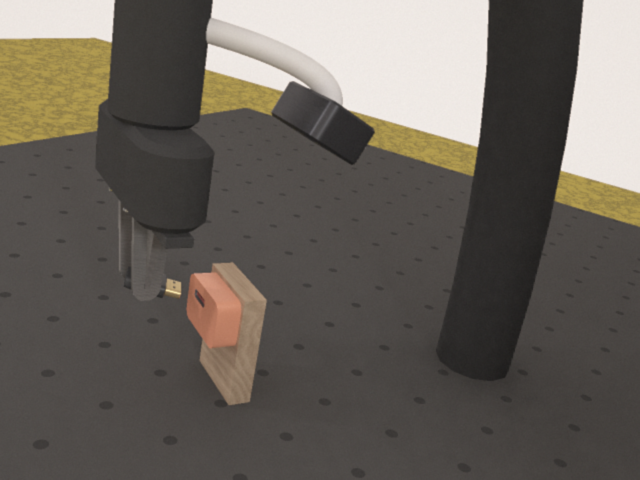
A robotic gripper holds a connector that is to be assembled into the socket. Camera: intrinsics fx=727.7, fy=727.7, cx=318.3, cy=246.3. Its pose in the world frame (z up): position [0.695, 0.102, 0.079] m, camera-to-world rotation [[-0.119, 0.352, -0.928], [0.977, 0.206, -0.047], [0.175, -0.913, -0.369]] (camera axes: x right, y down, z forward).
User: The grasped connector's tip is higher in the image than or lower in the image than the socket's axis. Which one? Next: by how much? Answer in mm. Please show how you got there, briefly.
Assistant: Leading end at [180, 290], socket at [199, 298]
Gap along the axis ≈ 8.7 mm
Pushed straight in, it lands at [193, 289]
Its miss has a component of 9.0 px up in the image
Scale that way ≈ 1.62 px/mm
Offset = 9.0 / 1.62 = 5.6 mm
So: higher, 5.6 mm
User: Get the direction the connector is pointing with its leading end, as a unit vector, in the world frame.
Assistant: [-0.28, 0.94, -0.20]
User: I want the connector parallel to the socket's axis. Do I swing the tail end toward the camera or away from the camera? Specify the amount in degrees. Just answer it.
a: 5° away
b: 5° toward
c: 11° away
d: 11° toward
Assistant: d
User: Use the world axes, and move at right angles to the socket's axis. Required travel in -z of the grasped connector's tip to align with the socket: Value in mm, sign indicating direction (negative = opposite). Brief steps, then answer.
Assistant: Move down in the image ≈ 5.6 mm, along [0.39, 0.28, -0.88]
Move away from the camera ≈ -10.0 mm, along [-0.71, -0.51, -0.48]
z: 5.6 × -0.88 + -10.0 × -0.48 = -0.1 mm
So: 0.1
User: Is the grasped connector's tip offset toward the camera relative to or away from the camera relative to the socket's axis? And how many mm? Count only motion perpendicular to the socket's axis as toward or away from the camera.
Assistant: away, 10.0 mm
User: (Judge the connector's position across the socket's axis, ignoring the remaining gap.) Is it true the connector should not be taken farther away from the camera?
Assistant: Yes
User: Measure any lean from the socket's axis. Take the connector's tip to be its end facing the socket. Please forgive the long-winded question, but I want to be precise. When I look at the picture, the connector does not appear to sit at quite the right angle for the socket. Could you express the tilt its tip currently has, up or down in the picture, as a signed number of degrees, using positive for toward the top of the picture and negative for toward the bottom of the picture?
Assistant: -19°
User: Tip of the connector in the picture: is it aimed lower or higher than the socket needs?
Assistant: lower
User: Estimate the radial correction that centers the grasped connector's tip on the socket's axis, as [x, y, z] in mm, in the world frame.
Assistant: [9.3, 6.7, -0.1]
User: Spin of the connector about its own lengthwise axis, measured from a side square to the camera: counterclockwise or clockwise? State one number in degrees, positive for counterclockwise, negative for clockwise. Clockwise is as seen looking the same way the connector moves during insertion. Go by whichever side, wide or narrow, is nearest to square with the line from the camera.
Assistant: -23
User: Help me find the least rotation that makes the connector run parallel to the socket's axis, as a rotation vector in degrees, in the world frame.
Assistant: [9, 7, 19]
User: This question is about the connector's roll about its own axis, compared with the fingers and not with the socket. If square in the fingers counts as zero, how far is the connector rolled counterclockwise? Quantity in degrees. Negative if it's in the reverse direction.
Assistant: -2
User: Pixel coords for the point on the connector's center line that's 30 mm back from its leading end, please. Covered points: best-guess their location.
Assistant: [132, 277]
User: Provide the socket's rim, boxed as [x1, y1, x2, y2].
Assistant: [194, 287, 205, 309]
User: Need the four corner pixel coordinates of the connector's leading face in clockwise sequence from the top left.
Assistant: [181, 281], [181, 292], [178, 300], [178, 288]
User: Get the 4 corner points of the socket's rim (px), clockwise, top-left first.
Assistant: [195, 287], [205, 300], [203, 309], [194, 296]
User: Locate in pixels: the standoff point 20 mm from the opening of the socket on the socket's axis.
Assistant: [168, 300]
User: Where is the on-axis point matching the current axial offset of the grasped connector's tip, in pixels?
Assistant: [186, 299]
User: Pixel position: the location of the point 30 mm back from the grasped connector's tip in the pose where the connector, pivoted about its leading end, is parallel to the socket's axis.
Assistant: [131, 294]
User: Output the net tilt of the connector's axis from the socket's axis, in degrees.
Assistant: 22°
